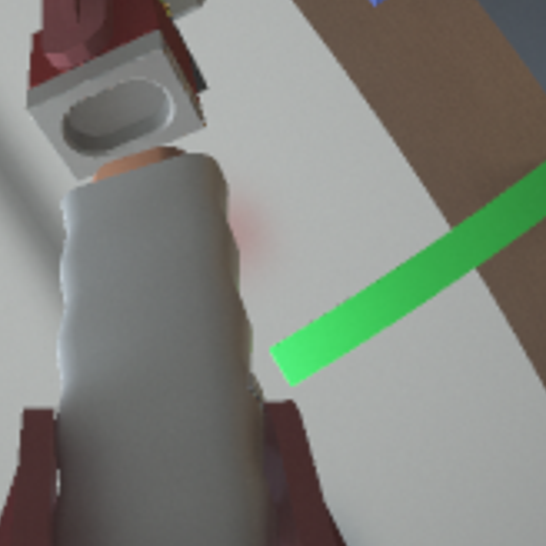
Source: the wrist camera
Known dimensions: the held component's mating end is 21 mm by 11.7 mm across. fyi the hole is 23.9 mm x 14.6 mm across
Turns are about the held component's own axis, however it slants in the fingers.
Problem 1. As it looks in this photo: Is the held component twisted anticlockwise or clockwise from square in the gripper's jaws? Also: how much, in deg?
anticlockwise, 23°
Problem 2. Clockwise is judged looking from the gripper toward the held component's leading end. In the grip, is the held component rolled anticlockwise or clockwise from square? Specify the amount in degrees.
anticlockwise, 23°
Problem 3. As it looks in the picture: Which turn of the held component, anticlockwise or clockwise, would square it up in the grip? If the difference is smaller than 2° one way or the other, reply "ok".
clockwise
